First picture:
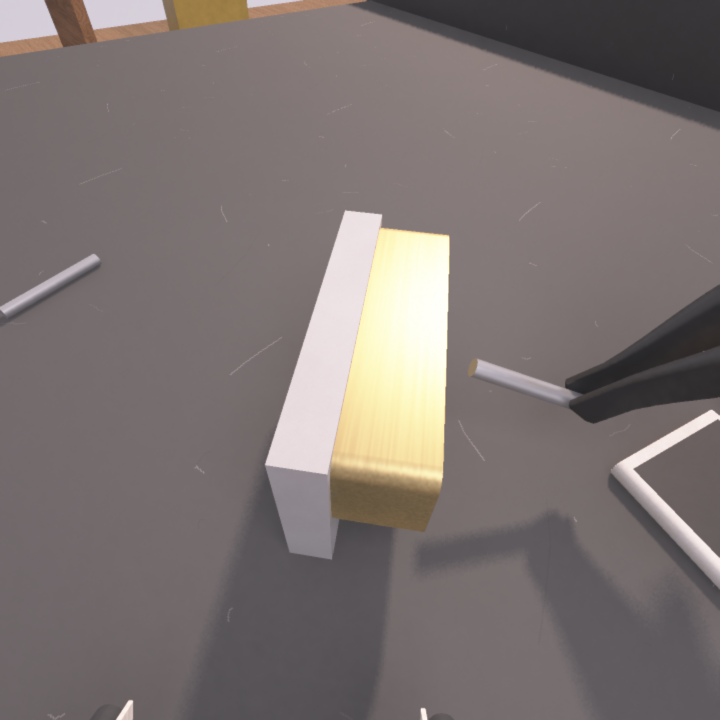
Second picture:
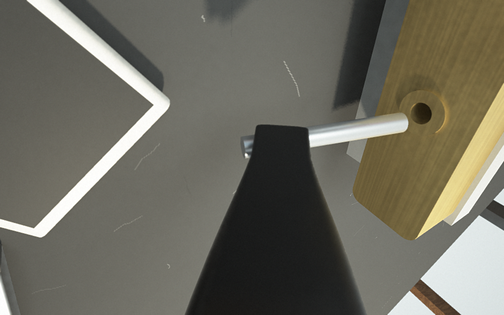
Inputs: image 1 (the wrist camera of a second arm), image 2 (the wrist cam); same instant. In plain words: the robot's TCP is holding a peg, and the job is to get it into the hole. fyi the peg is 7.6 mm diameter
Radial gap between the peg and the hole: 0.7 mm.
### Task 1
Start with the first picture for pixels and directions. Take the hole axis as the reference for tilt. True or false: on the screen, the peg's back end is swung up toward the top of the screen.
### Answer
False
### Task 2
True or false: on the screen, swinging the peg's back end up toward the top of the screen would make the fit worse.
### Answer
False
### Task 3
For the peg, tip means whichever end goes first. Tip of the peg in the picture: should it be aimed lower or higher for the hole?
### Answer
lower
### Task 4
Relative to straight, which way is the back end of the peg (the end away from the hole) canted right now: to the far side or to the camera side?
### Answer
Far side
